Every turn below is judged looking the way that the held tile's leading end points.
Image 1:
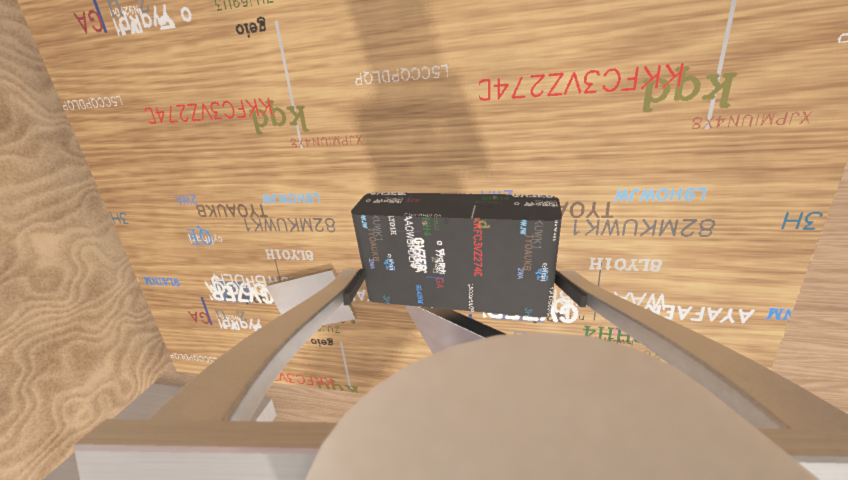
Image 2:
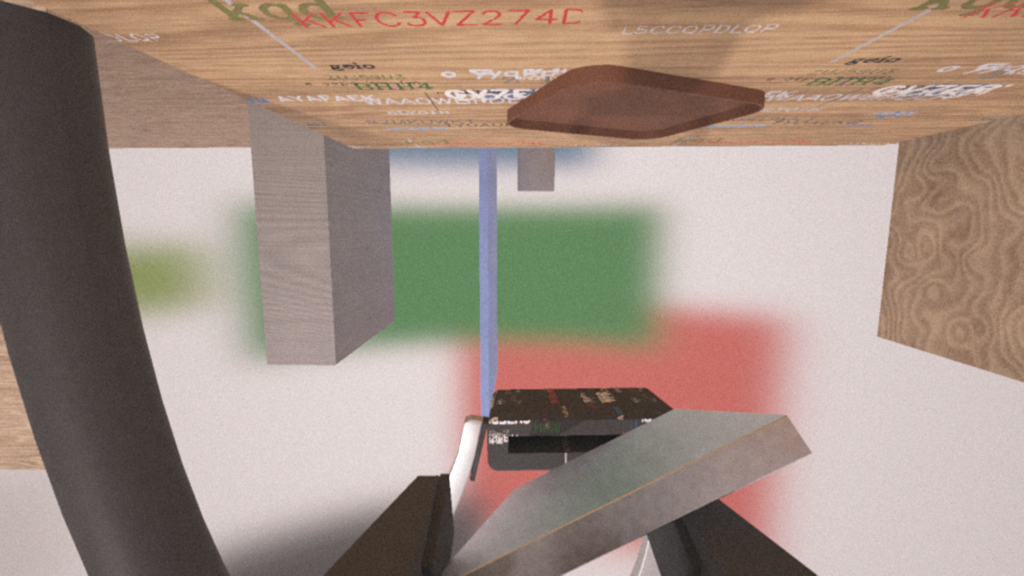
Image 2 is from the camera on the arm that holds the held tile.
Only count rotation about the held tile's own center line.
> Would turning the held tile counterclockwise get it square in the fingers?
No

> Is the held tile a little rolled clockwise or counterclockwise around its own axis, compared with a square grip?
Counterclockwise
